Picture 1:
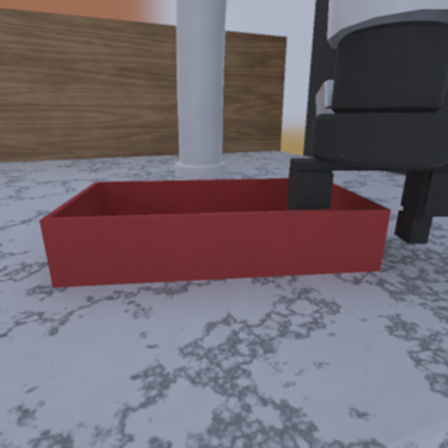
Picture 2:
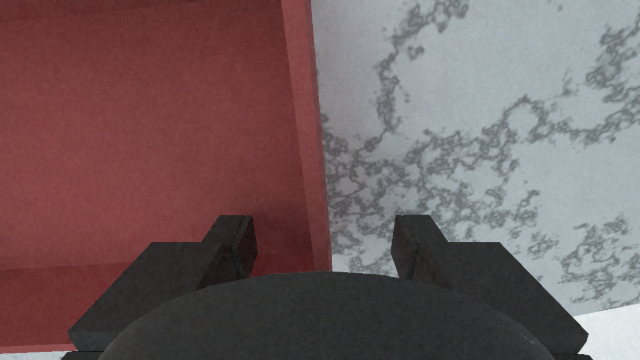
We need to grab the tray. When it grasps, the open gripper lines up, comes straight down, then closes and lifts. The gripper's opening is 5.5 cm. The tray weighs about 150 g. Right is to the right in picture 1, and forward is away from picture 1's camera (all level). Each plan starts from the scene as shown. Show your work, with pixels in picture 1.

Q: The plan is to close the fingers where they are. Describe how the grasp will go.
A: Open fingertips: (323, 240) and (400, 239)
Their height above the table: 1.4 cm
Way in: clear.
The fingers overlap it by 2.9 cm from their tips.
Width at the pads: 0.5 cm
Once gripped, the pads press on it head-on.
Weight: about 150 g
Center of mass: (217, 228), 10.5 cm horizontally from the middle of where it's gripped
The pads can hold that.
Answer: It's held firmly, and lifts cleanly.

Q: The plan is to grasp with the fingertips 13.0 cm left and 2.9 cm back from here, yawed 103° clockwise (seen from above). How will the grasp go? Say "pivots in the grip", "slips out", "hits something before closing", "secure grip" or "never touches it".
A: Open fingertips: (153, 277) and (185, 240)
Their height above the table: 1.4 cm
Way in: clear.
The fingers overlap it by 2.8 cm from their tips.
Width at the pads: 0.9 cm
Once gripped, the pads press on it head-on.
Weight: about 150 g
Center of mass: (217, 228), 6.3 cm horizontally from the middle of where it's gripped
The pads can hold that.
Answer: secure grip
